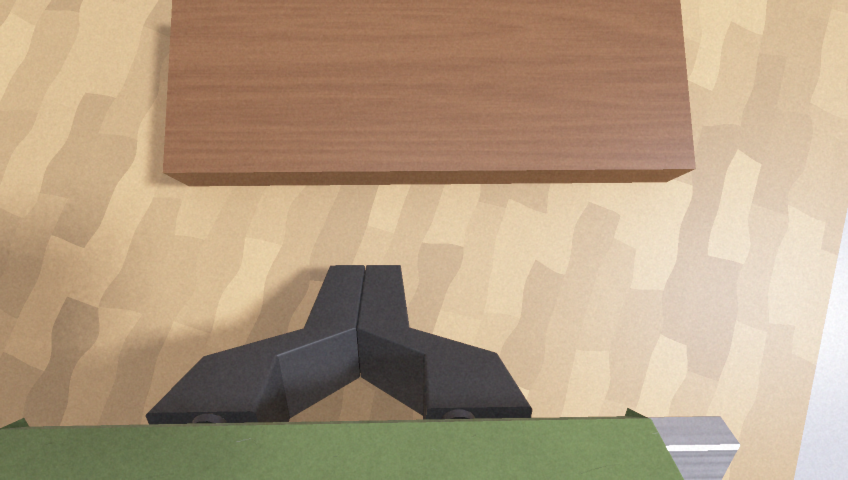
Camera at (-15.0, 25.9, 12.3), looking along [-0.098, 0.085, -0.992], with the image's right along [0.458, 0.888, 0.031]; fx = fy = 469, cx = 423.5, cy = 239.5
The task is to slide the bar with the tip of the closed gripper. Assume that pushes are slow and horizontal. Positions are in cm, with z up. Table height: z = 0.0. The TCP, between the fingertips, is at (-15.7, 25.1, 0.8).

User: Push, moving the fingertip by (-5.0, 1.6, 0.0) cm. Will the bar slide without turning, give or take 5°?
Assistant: No
